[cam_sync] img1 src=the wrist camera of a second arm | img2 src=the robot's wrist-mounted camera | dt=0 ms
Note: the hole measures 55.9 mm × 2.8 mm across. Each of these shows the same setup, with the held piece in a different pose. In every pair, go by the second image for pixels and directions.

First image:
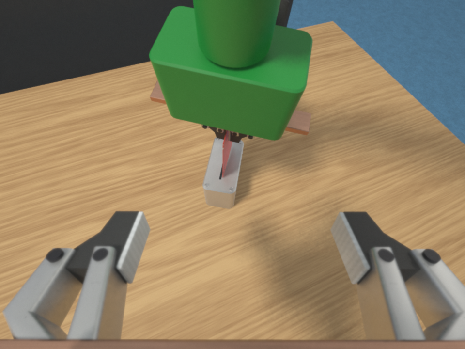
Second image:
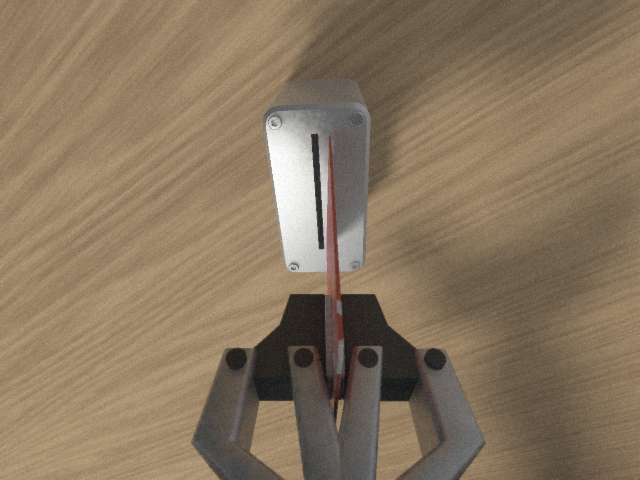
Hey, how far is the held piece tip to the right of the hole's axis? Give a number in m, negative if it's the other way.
+0.004
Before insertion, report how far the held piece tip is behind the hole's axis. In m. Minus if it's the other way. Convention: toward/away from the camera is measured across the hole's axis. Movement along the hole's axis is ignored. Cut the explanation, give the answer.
-0.002
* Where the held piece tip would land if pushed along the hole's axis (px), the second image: (328, 194)
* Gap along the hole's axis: 0.003 m

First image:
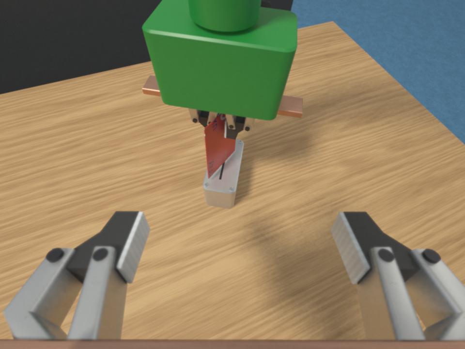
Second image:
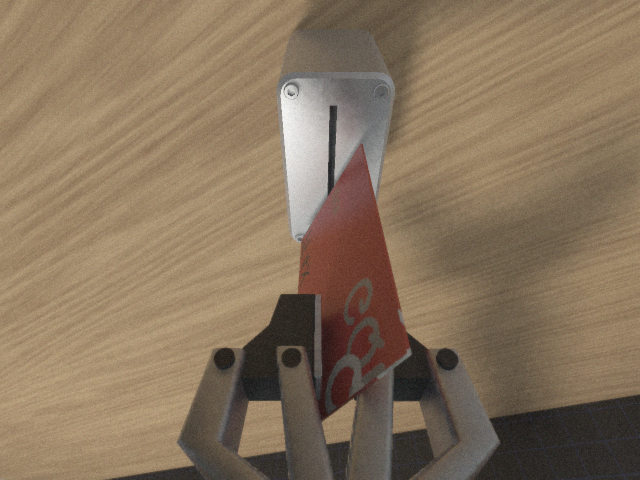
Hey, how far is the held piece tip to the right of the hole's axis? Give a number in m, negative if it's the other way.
-0.002
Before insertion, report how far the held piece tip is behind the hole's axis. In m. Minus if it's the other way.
+0.009
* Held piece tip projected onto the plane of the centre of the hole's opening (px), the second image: (328, 189)
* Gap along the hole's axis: 0.006 m

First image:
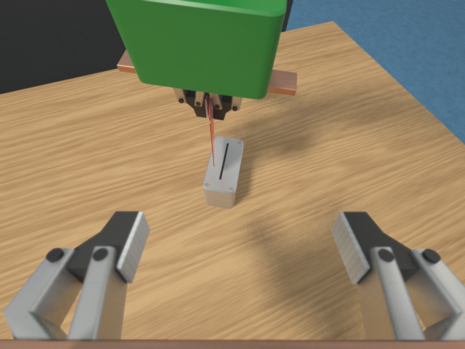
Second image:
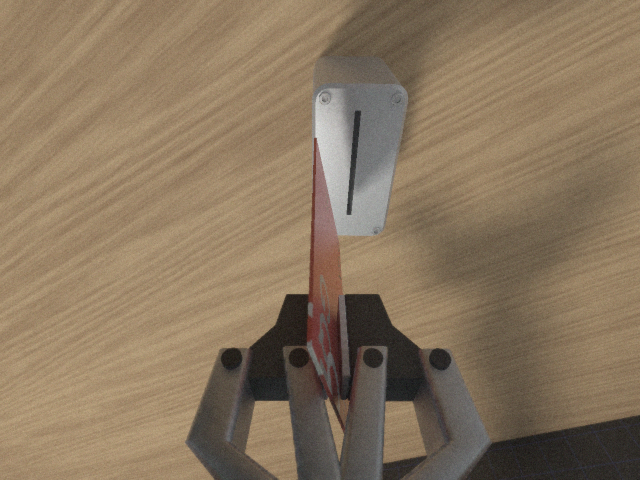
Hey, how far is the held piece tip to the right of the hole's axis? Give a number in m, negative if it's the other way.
-0.013
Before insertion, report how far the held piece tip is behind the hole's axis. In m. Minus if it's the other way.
-0.002
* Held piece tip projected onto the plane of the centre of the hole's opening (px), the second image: (327, 167)
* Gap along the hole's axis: 0.027 m
